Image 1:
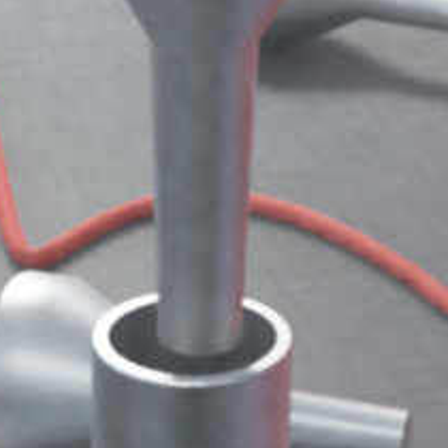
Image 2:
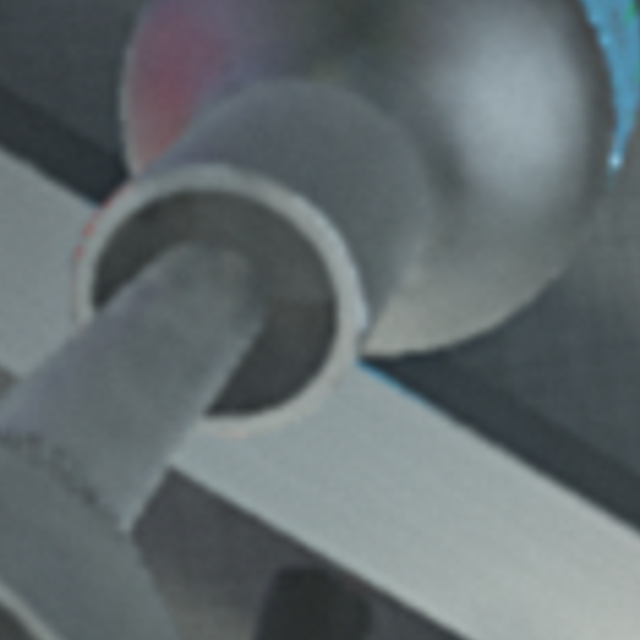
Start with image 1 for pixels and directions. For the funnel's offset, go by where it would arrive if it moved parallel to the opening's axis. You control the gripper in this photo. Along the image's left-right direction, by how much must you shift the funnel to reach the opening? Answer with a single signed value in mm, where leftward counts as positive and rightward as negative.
+1.1 mm

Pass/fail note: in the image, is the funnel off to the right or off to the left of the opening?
Off to the right
